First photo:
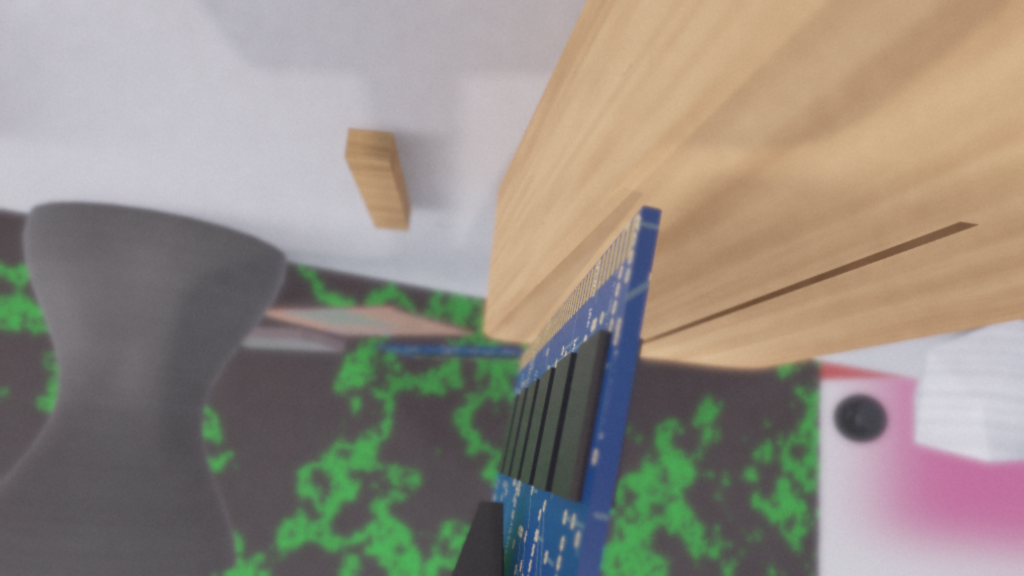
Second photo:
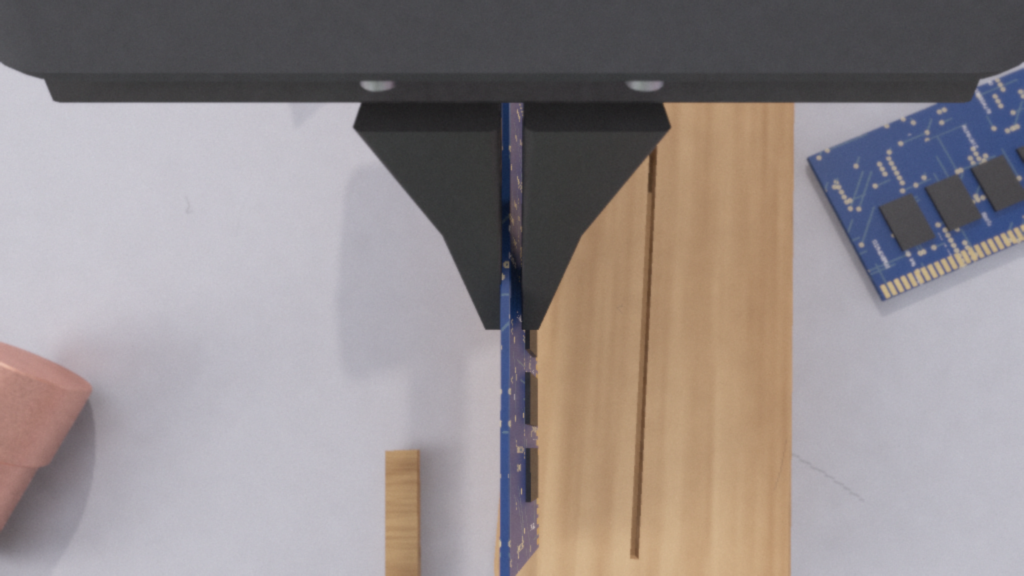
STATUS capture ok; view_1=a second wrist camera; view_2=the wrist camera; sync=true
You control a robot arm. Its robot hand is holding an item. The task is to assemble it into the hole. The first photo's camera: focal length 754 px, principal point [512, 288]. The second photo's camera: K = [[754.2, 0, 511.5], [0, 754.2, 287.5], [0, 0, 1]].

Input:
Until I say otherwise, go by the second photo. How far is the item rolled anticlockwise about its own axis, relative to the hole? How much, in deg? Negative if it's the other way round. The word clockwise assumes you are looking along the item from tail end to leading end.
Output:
5

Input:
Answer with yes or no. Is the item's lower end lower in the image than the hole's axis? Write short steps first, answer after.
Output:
Leading end at [534, 326], hole at [644, 341]
Gap along the axis ≈ 3.3 mm
Pushed straight in, it lands at [533, 328]
Its miss has a component of 12.7 px toward the top of the picture
Scale that way ≈ 4.39 px/mm
Offset = 12.7 / 4.39 = 2.9 mm
Final answer: no

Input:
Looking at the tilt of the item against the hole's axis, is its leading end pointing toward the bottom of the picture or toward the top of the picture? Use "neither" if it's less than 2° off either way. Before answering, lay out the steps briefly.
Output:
Leading end at [534, 326]
30 mm back along its center line: [516, 300]
If it were straight, that would be at [534, 302]
The difference has a component of 1.5 px toward the top of the picture
At about 5.35 px/mm, that's 1.5 / 5.35 = 0.3 mm
Its tail end leans asin(0.3 / 30) = 1° that way, so its leading end points toward the bottom of the picture
Final answer: neither

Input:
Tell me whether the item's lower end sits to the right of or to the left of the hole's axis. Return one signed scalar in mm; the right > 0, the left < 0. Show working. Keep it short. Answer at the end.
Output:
Leading end at [534, 326], hole at [644, 341]
Gap along the axis ≈ 3.3 mm
Pushed straight in, it lands at [533, 328]
Its miss has a component of 110.3 px to the left
Scale that way ≈ 4.43 px/mm
Offset = 110.3 / 4.43 = 24.9 mm
Final answer: -24.9

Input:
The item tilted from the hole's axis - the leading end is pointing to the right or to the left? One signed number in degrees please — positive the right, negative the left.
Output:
6
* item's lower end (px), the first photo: [562, 311]
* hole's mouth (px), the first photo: [728, 311]
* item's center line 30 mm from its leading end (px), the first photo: [518, 532]
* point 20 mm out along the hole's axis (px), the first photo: [724, 450]
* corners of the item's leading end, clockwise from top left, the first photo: [635, 212], [654, 217], [531, 353], [523, 351]
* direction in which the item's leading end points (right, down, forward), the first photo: [0.20, -0.95, 0.22]
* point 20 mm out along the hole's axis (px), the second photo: [659, 328]
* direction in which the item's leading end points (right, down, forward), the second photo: [0.14, 0.21, 0.97]
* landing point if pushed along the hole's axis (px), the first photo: [564, 288]
